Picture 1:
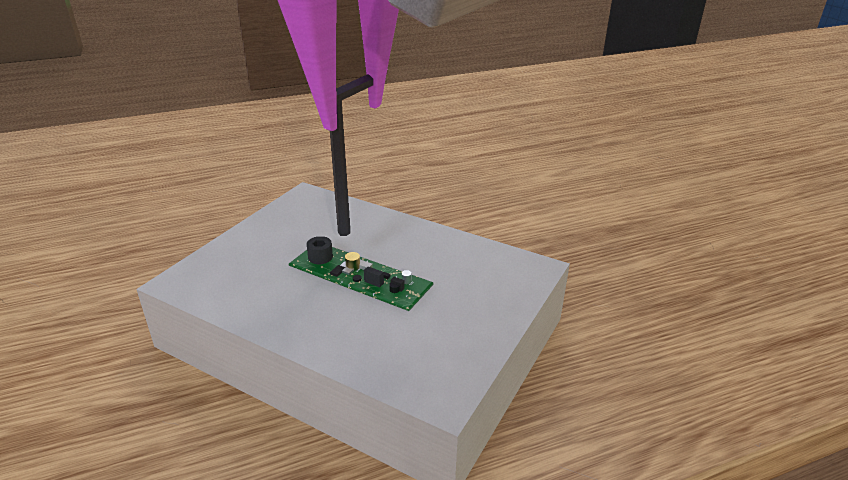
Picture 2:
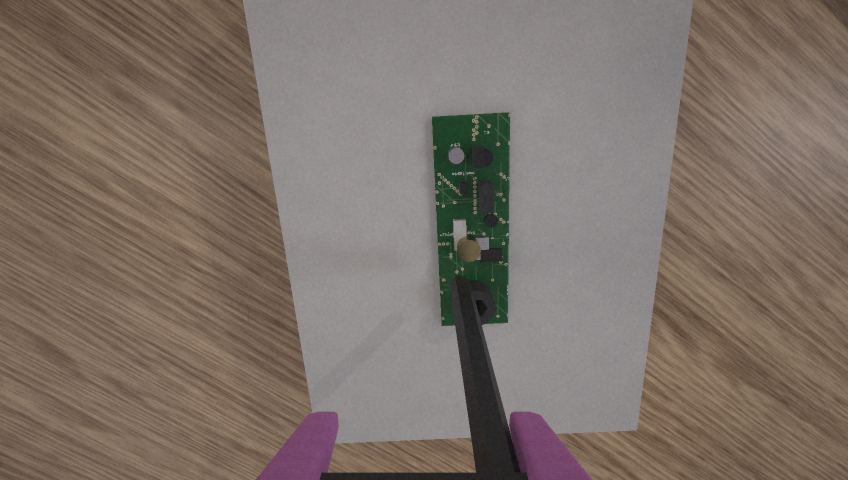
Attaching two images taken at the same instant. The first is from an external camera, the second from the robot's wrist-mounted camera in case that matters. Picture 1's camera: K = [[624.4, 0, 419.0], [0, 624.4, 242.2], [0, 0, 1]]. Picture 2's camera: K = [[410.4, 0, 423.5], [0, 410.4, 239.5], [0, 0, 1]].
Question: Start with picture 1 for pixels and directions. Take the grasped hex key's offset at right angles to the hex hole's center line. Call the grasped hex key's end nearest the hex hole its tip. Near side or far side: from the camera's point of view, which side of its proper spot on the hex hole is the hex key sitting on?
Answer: Near side
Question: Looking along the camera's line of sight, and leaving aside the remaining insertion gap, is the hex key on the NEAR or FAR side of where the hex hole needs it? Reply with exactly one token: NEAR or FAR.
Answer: NEAR
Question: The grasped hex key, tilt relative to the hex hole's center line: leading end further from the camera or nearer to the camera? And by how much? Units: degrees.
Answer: 0.0 deg
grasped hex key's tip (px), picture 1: (344, 233)
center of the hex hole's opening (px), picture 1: (319, 243)
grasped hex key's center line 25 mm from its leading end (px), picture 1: (341, 192)
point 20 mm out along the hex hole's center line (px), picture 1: (315, 211)
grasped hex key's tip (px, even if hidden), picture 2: (460, 283)
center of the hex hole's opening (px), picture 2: (476, 308)
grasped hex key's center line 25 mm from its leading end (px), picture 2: (467, 322)
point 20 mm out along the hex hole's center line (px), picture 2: (484, 339)
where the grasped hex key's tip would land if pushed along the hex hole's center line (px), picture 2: (458, 275)
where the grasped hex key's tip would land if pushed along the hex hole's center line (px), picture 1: (345, 244)
